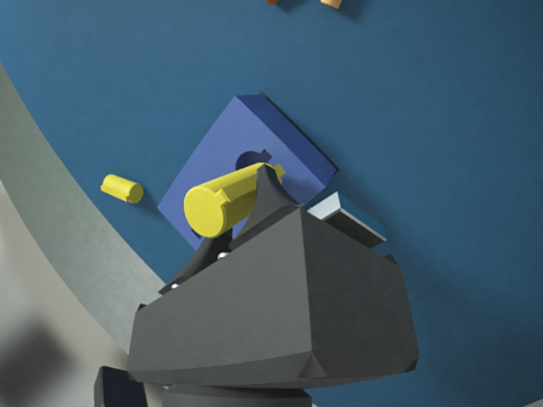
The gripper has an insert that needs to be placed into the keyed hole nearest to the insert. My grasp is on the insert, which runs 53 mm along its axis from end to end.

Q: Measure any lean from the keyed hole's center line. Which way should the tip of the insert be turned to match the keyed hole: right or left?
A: Left

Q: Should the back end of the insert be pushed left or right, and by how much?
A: Right, 5°

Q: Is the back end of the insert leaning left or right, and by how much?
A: Left, 5°

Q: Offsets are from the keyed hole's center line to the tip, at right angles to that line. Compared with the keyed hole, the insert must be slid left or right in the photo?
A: Left

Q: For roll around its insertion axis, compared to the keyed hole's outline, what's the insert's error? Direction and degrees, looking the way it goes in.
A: Clockwise 8°

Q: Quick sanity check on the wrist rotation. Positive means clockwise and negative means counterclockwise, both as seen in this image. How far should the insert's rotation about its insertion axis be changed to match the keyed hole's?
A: -8°

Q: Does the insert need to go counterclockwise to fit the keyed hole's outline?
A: Yes

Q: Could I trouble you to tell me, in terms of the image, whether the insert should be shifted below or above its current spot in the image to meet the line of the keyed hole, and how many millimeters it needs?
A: Above, 4 mm

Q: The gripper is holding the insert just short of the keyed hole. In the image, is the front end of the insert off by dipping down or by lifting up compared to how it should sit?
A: down
